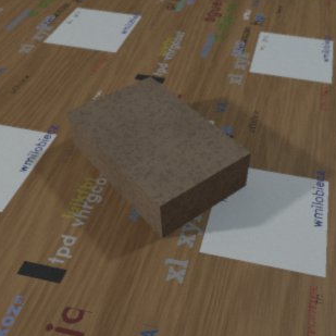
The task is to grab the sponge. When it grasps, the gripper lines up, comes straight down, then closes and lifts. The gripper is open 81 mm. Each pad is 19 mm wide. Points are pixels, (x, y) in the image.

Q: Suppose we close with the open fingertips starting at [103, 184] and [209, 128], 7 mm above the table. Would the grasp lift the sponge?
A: Yes
